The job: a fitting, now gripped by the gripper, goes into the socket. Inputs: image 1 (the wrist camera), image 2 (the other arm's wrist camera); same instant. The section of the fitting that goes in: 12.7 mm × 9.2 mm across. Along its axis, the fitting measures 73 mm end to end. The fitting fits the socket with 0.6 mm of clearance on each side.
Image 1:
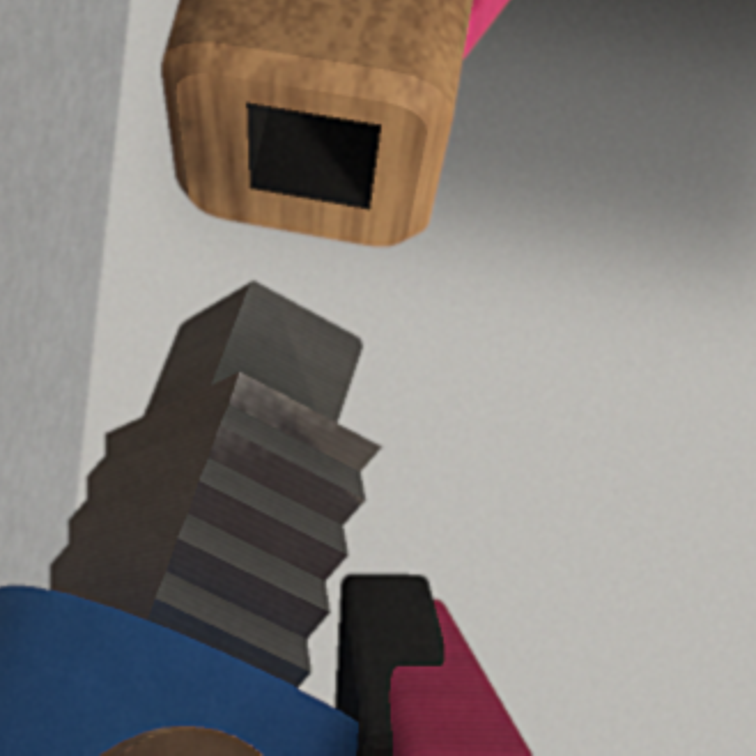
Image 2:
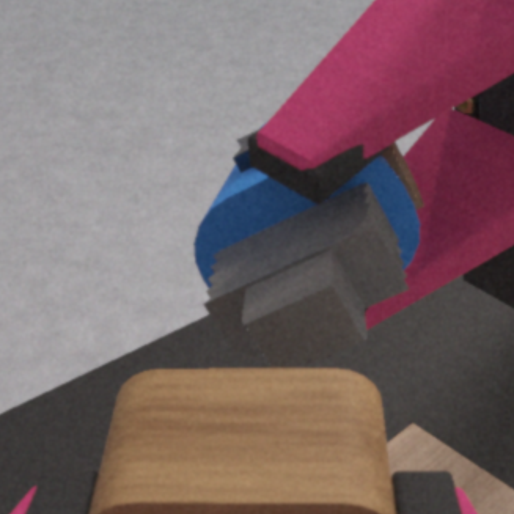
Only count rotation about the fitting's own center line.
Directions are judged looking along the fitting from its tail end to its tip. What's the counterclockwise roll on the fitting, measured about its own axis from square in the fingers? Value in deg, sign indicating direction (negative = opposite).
-24.6
